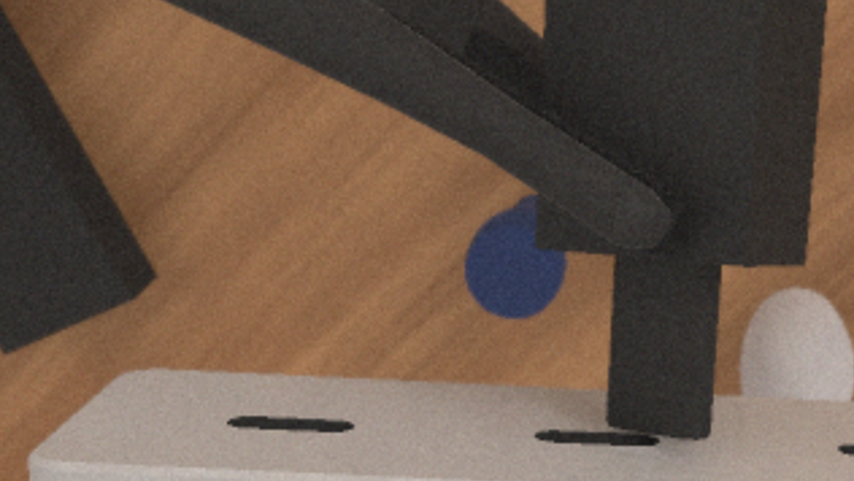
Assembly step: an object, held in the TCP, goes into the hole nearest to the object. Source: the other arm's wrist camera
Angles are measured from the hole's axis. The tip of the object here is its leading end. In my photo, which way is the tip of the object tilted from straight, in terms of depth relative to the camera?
Toward the camera
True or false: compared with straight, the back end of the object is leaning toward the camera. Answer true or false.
false
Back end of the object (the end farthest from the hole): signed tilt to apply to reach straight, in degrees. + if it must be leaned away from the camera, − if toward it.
-7°
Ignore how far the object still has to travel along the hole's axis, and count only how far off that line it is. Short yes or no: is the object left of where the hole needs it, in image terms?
No
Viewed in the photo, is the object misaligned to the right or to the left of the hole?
Right
